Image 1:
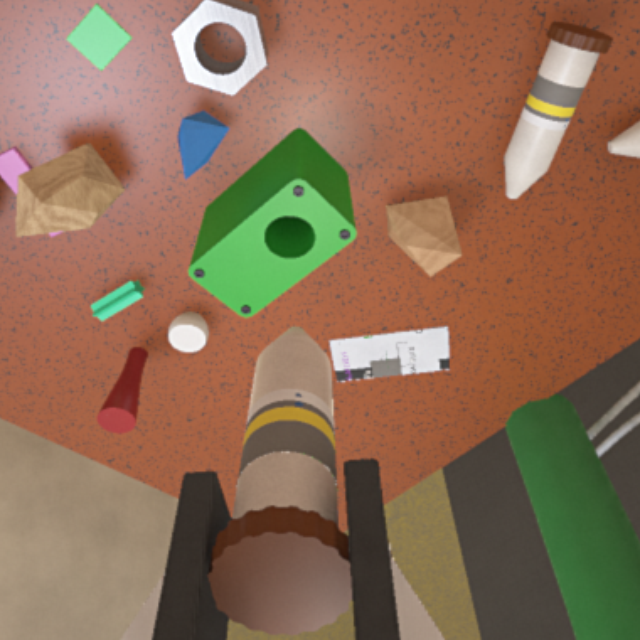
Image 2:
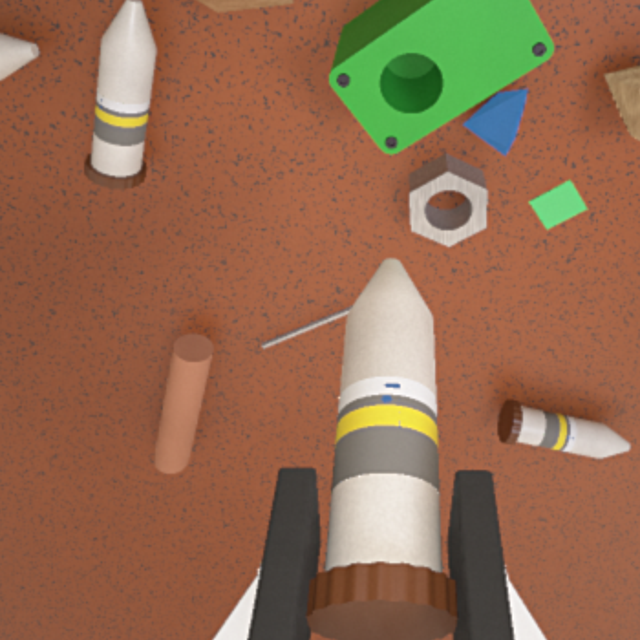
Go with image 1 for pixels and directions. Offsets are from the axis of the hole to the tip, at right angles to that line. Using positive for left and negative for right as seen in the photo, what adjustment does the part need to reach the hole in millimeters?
+3.1 mm

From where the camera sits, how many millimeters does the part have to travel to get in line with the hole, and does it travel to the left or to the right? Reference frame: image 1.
3.1 mm, to the left

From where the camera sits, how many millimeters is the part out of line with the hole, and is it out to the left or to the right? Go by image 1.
3.1 mm, to the right

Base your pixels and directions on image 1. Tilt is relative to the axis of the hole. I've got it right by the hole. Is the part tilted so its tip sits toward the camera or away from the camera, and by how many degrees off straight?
Tip away from the camera, 10°

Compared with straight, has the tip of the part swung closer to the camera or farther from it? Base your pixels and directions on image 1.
farther

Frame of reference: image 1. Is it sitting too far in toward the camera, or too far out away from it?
Too far in toward the camera

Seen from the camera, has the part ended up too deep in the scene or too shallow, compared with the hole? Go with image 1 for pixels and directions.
Too shallow
